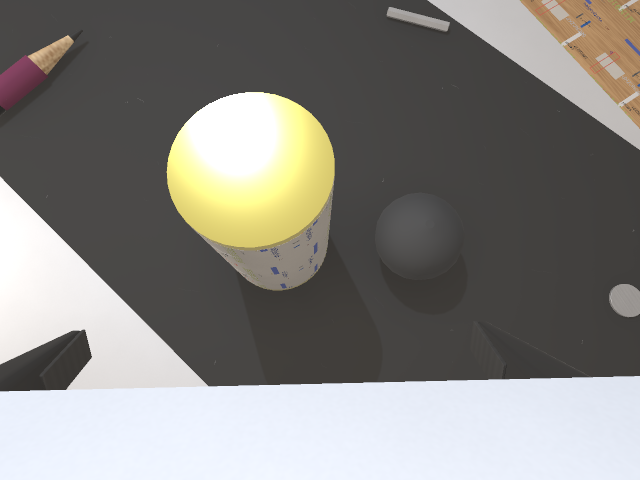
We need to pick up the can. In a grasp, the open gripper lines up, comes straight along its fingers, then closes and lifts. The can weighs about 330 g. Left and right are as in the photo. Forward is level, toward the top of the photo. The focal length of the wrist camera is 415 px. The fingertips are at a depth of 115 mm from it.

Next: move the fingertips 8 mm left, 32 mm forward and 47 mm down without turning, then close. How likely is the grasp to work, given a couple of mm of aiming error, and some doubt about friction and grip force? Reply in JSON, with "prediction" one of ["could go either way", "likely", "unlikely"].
{"prediction": "unlikely"}

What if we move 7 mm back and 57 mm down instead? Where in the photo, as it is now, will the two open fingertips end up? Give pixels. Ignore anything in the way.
(161, 362) and (422, 356)

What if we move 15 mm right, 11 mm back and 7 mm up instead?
(127, 386) and (541, 376)

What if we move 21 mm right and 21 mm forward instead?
(172, 269) and (536, 261)

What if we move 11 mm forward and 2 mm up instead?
(91, 301) and (469, 293)

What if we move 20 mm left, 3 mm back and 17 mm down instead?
(52, 352) and (388, 345)
